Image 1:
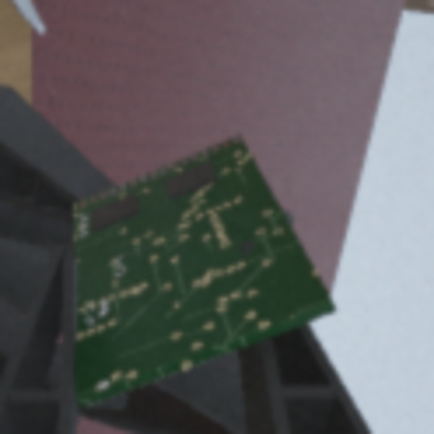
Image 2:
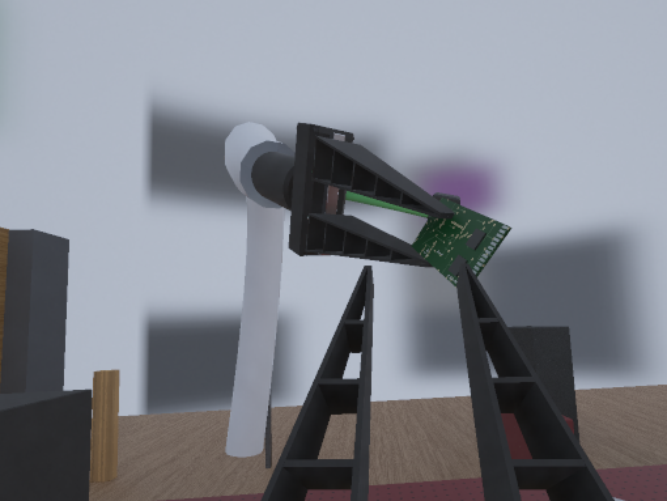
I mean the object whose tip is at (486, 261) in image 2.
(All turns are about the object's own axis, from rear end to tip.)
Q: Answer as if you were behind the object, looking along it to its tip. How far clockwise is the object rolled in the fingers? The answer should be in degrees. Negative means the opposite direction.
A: -22
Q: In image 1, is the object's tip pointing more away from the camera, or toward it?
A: Away
